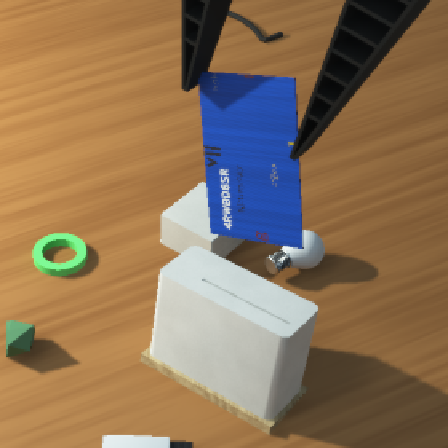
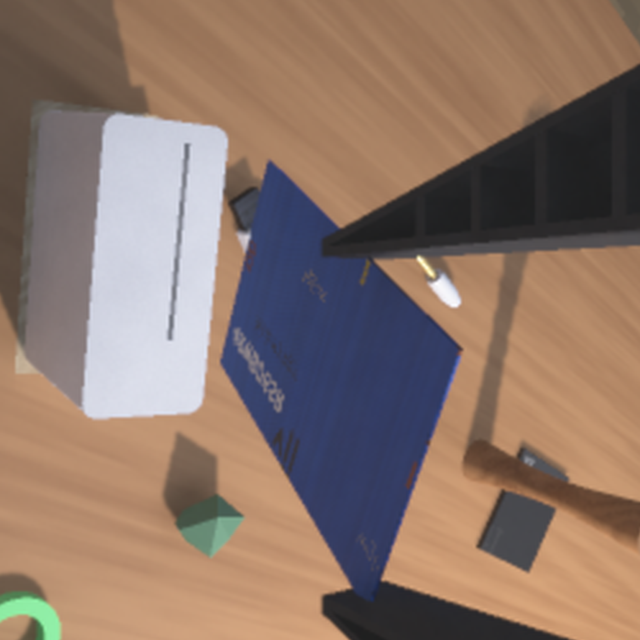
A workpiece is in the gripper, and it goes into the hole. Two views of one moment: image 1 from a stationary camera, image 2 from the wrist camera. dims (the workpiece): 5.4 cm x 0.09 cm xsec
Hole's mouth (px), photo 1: [245, 300]
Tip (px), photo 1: [255, 240]
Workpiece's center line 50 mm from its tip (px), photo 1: [249, 146]
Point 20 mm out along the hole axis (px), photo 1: [250, 270]
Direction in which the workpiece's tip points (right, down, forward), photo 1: [0.11, 0.93, 0.35]
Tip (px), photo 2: [244, 266]
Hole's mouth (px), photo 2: [178, 243]
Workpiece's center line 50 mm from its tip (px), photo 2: [326, 375]
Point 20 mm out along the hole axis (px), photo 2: [209, 253]
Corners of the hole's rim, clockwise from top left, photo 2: [184, 145], [190, 146], [172, 337], [167, 337]
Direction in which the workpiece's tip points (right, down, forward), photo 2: [-0.40, -0.47, 0.79]
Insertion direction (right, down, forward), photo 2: [-0.54, -0.19, 0.82]
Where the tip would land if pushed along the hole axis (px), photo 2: [178, 243]
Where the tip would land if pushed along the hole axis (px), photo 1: [244, 300]

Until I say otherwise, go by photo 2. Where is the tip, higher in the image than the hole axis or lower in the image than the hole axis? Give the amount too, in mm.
Lower, 0.1 mm

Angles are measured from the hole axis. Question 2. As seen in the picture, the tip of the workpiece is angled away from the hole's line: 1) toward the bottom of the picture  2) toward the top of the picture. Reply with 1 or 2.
2

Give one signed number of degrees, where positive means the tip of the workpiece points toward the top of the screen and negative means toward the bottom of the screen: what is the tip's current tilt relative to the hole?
17.8

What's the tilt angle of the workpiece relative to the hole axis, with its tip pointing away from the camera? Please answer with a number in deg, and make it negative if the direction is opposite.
+1.2

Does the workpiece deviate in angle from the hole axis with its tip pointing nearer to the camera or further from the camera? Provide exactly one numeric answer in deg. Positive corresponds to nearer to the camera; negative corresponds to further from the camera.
-1.2
